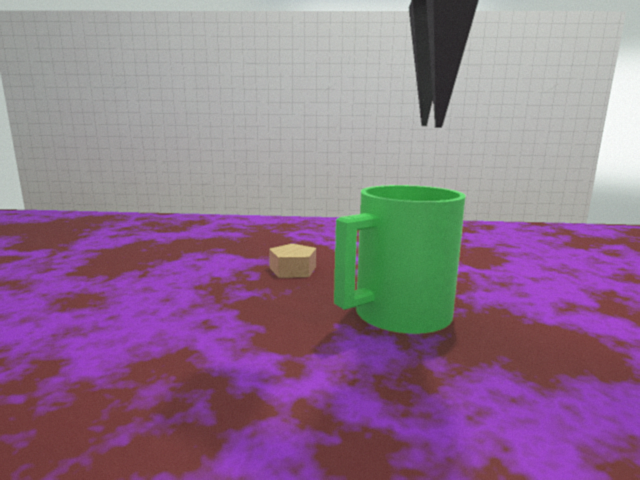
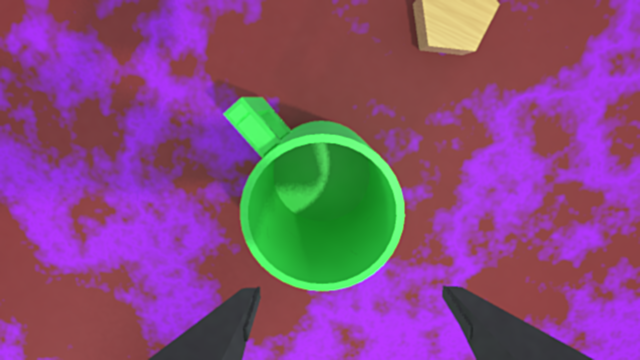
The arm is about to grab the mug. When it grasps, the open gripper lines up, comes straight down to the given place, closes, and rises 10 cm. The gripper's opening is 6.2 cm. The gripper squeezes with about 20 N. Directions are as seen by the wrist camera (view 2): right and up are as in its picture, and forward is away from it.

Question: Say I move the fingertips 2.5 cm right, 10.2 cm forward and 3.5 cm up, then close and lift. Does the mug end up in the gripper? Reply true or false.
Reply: true

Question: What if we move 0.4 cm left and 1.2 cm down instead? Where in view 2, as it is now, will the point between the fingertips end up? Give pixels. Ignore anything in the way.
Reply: (339, 327)

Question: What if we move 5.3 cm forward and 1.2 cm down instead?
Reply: (341, 282)
